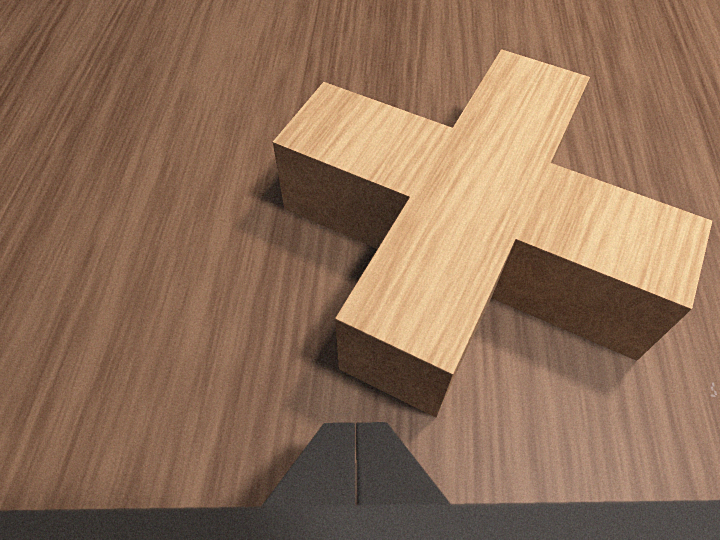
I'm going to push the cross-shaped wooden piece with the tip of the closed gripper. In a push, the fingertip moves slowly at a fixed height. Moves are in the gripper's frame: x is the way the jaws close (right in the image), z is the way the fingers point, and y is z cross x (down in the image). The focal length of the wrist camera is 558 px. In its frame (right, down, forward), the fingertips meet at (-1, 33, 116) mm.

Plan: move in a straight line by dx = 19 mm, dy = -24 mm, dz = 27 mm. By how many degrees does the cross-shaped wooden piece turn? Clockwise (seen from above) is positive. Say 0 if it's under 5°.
0
